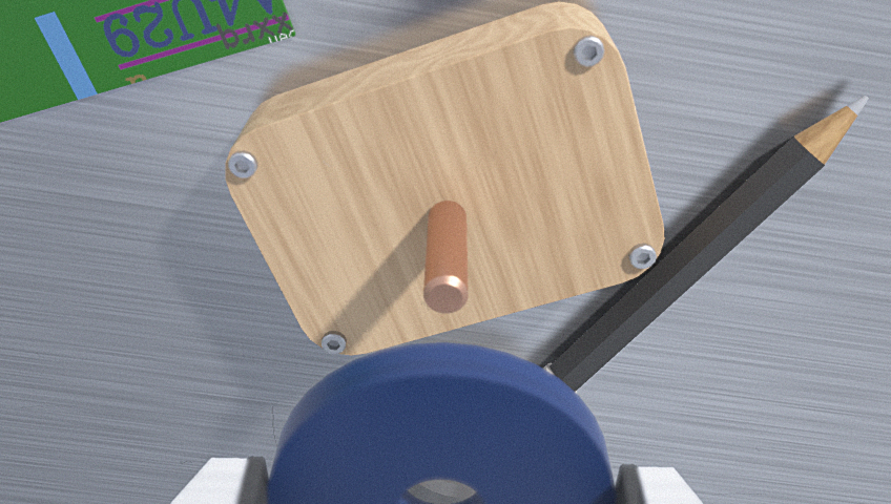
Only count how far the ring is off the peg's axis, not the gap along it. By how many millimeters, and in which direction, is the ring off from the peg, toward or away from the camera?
0.7 mm toward the camera
